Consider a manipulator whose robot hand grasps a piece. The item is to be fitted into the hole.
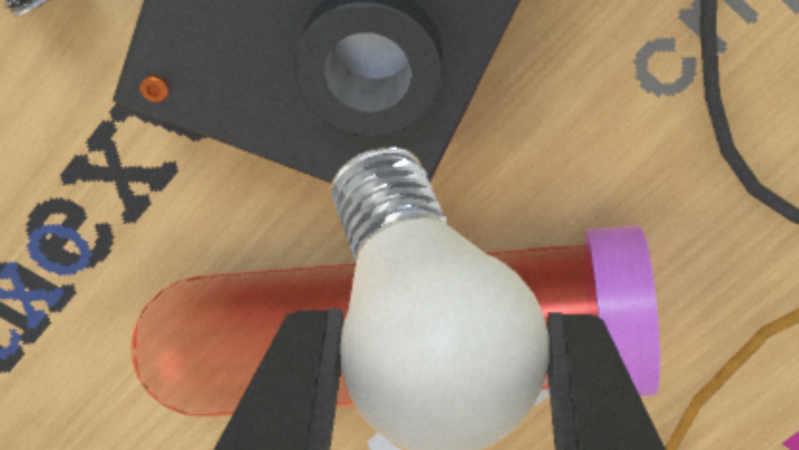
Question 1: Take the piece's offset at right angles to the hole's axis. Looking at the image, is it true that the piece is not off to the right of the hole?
No
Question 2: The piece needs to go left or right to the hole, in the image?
Left
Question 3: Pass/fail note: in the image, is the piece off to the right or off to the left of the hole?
Off to the right
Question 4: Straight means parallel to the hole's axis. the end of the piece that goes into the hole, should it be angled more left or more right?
right
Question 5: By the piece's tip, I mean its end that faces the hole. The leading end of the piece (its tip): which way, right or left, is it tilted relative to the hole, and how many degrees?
Left, 24°
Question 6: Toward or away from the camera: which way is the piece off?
Away from the camera
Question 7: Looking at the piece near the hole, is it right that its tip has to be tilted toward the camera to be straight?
No
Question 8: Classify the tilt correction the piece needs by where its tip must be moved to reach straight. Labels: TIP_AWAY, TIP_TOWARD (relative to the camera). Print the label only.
TIP_AWAY
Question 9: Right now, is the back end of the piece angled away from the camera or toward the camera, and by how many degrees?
Away from the camera, 17 degrees
